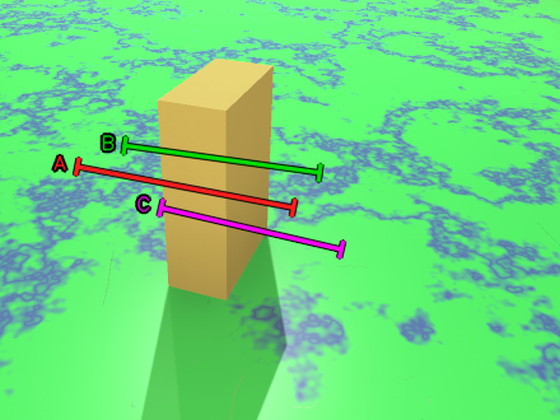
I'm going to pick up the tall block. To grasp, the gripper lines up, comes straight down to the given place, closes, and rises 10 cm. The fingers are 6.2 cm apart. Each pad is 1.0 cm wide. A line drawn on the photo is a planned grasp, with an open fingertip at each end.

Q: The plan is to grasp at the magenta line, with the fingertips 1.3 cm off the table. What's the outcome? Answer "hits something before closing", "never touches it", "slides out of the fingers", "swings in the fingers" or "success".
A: success
